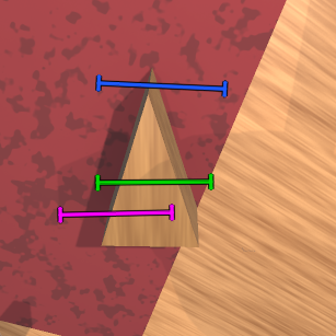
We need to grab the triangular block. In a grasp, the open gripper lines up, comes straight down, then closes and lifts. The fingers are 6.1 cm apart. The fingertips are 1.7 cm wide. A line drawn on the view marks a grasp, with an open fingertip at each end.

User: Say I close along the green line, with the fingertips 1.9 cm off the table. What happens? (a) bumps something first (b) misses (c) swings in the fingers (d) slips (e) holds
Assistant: e
